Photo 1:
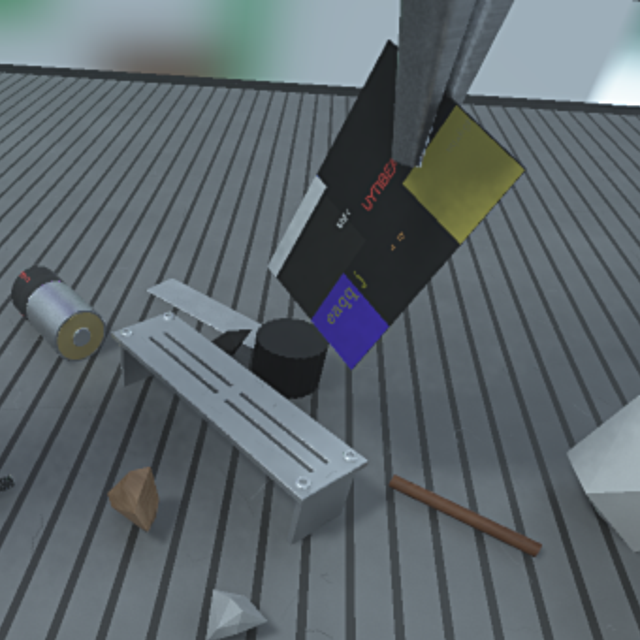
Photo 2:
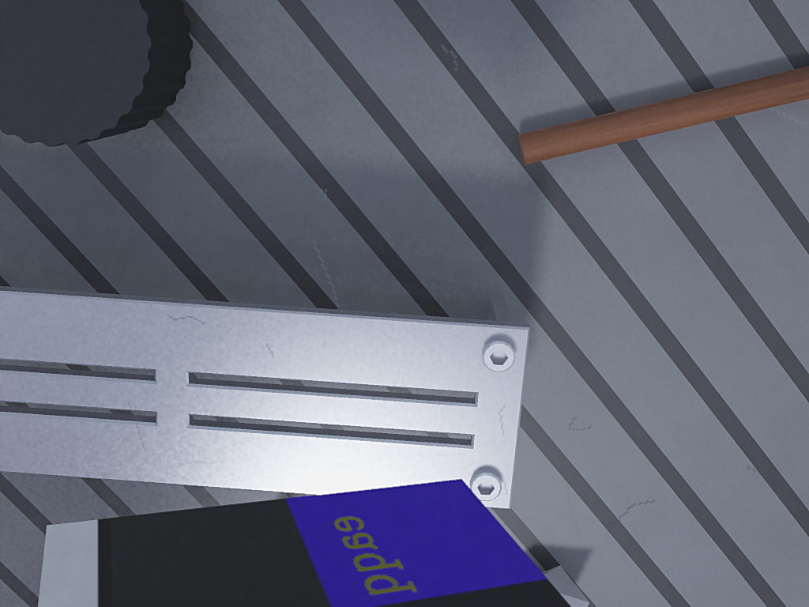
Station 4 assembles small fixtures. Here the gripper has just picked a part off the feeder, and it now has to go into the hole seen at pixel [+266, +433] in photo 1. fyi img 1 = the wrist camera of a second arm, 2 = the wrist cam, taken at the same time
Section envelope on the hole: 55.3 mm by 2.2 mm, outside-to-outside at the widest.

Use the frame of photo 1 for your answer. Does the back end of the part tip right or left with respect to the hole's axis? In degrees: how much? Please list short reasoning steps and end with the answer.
Tip at (308, 316)
50 mm back along its center line: (379, 211)
If it were straight, that would be at (336, 182)
The difference has a component of 46.8 px right
At about 3.22 px/mm, that's 46.8 / 3.22 = 14.5 mm
Its back end leans asin(14.5 / 50) = 17° that way, so its tip points left
Answer: right, 17°
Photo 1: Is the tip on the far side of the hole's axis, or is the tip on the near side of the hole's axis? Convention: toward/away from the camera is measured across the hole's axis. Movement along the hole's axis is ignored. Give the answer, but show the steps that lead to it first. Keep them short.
Photo 1: tip at (308, 316), hole at (266, 433)
Photo 2: tip at (270, 502), hole at (329, 431)
Let g be the gap along the axis, d the offset away from photo 1's camera, and s the offset to the right in photo 1
s ≈ 7.5 mm
In photo 1 it looks 46.7 mm out along the axis: 0.75 g + 0.66 d - 0.01 s = 46.7
In photo 2 it looks 10.8 mm out along the axis: 0.44 g - 0.55 d - 0.71 s = 10.8
Solving: g = 51.7 mm, d = 12.1 mm
Answer: far side
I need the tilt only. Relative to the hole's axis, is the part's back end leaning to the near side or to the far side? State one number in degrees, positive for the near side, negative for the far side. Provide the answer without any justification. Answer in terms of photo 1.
13
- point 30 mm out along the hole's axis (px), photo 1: (276, 377)
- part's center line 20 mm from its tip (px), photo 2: (304, 590)
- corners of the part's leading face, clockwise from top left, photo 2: (59, 522), (452, 478), (451, 484), (59, 529)
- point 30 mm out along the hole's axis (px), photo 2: (306, 511)
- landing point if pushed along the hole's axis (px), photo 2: (322, 363)
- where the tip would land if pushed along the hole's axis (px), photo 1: (287, 418)
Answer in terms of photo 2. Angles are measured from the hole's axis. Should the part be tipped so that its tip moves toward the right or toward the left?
Its tip should move toward the right.
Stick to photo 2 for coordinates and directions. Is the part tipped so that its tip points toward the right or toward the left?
Its tip points toward the left.
